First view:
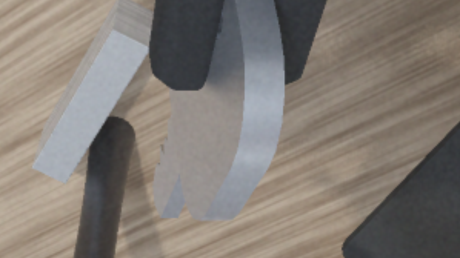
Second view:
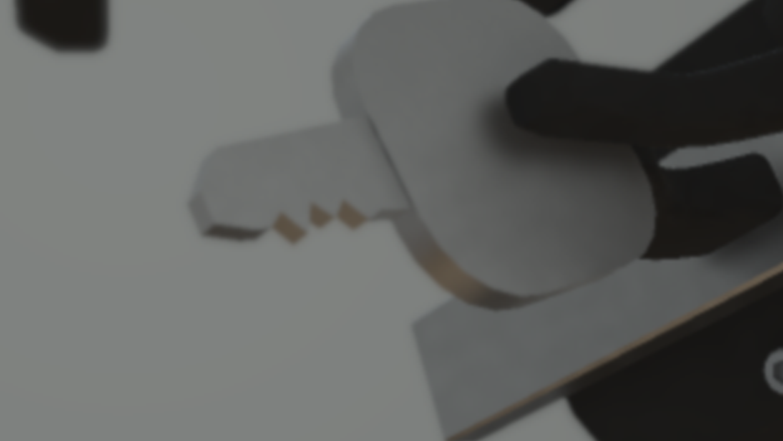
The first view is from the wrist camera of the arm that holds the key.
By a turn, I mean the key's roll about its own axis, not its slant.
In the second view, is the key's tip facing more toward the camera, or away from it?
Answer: Toward

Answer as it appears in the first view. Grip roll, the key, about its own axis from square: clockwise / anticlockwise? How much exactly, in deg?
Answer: Anticlockwise, 1°

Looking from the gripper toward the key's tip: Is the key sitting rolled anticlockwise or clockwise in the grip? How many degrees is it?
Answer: Anticlockwise, 1°
